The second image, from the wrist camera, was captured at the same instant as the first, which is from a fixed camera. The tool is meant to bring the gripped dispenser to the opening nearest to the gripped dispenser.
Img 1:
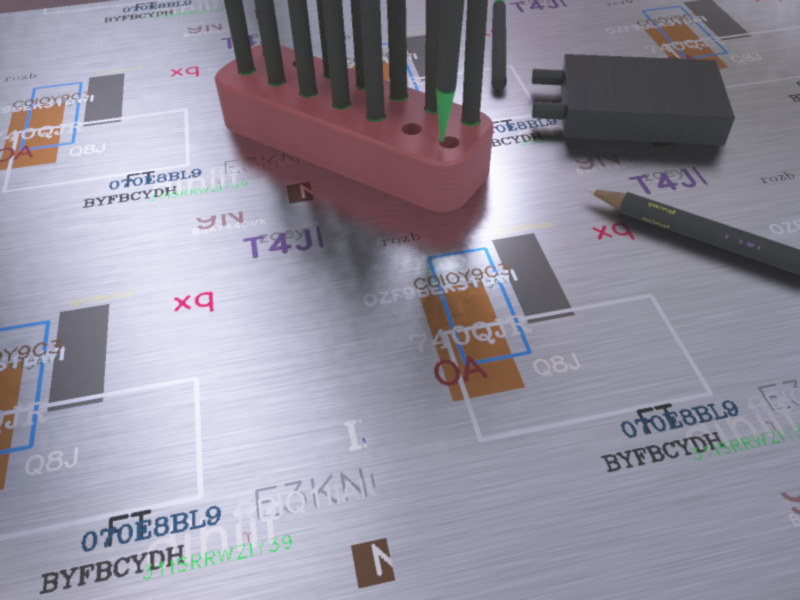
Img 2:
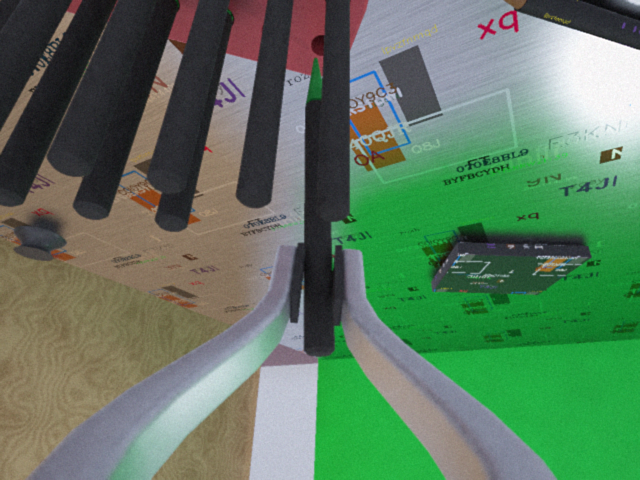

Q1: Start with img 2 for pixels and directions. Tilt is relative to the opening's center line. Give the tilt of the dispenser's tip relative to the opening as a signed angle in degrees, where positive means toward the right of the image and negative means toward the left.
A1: -2.8°
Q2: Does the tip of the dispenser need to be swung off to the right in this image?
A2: Yes.
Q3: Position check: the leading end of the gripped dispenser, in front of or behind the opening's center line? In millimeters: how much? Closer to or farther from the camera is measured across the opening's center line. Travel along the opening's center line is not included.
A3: behind, 3.4 mm
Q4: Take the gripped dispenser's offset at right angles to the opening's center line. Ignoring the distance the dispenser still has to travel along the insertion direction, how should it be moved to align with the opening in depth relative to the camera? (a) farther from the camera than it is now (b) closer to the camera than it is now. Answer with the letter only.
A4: b
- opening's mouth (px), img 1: [449, 142]
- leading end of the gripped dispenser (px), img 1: [441, 140]
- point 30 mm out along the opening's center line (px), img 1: [451, 72]
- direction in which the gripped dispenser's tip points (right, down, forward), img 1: [-0.03, 0.67, 0.74]
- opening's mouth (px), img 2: [322, 45]
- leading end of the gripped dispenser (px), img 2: [315, 59]
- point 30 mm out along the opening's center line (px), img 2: [319, 109]
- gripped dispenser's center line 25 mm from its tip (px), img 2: [316, 111]
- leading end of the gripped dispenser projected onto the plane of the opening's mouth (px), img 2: [316, 54]
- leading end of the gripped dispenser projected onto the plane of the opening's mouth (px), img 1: [441, 146]
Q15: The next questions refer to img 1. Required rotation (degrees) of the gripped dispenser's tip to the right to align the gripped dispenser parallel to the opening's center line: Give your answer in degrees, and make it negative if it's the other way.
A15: 2.7
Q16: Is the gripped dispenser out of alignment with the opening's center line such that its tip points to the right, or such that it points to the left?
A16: left
